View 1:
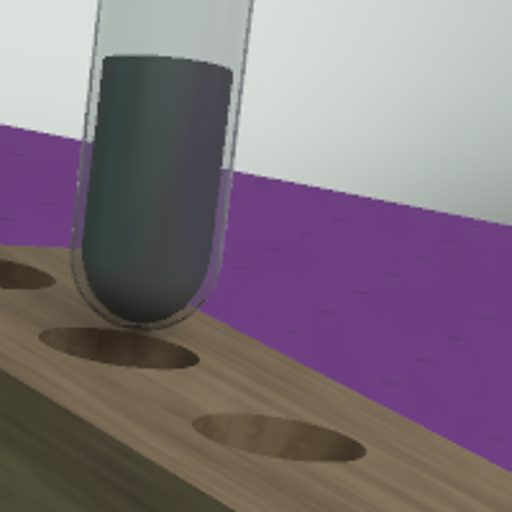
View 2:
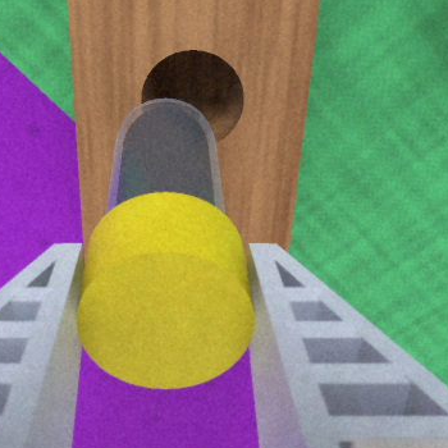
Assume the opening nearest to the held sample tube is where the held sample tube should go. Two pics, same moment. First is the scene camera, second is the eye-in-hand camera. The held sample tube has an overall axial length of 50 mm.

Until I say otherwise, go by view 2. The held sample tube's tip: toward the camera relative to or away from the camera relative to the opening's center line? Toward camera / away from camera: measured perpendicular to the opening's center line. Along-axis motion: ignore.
Away
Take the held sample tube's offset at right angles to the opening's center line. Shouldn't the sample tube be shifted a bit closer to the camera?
Yes
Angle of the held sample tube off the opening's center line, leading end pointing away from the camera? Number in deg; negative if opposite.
-1.4
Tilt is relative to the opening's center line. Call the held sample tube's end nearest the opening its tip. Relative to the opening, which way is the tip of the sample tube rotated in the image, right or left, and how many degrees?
Left, 2.3 degrees
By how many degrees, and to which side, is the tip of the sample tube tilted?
2.3° to the left
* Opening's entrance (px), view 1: [118, 347]
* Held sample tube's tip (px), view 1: [137, 328]
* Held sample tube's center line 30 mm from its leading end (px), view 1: [170, 44]
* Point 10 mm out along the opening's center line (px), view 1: [134, 254]
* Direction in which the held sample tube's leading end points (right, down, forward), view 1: [-0.08, 0.95, 0.29]
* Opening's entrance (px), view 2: [192, 101]
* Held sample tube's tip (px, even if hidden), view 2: [165, 128]
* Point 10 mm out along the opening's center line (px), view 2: [192, 125]
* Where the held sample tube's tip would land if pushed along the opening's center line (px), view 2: [165, 126]
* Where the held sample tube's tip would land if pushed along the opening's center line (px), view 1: [135, 338]
